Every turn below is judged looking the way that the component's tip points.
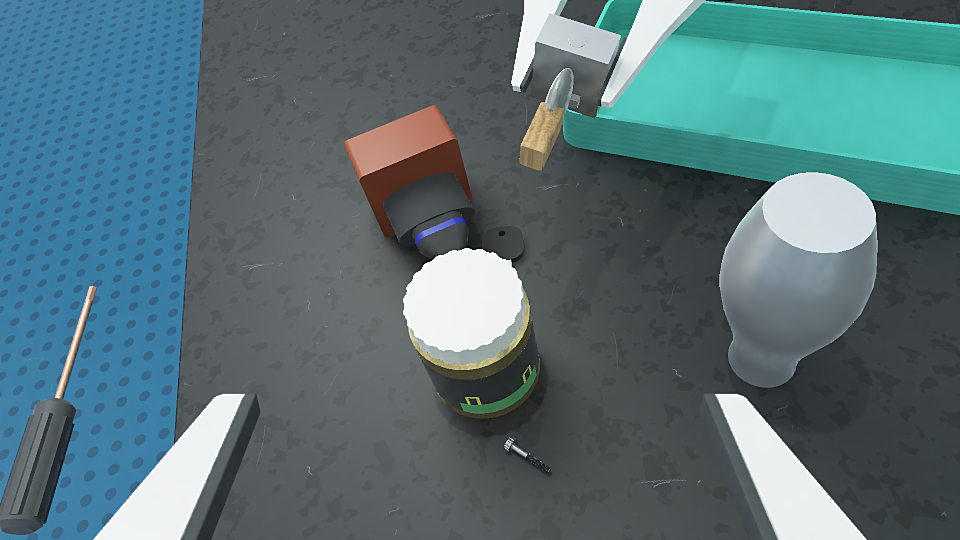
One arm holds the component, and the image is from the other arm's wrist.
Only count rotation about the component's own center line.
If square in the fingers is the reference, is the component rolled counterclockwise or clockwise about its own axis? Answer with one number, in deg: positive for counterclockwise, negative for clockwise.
12
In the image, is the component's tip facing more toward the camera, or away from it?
Toward
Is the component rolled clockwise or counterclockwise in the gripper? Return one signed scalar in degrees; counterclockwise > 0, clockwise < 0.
12
